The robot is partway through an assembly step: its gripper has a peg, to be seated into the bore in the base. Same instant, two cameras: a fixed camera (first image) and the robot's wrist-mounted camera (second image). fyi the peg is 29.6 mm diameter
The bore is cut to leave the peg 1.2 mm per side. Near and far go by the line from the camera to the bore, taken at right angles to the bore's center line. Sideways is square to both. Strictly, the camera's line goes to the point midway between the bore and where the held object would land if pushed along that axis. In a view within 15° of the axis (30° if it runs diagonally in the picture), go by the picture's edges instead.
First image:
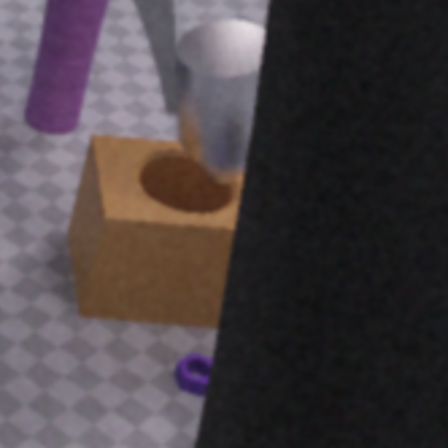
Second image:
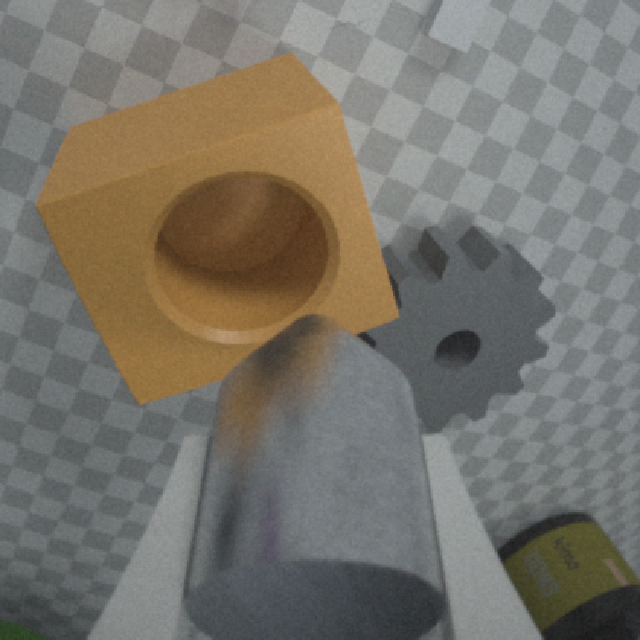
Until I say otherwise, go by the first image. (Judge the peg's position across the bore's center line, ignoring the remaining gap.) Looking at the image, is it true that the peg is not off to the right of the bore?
No

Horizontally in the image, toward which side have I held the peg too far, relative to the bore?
The right.

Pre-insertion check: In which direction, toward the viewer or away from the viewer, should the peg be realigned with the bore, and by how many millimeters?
Away from the viewer, 8 mm

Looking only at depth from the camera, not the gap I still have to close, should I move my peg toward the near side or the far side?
Toward the far side.

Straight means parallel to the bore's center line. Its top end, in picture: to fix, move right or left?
right

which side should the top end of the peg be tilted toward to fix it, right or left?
right

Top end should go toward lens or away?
away
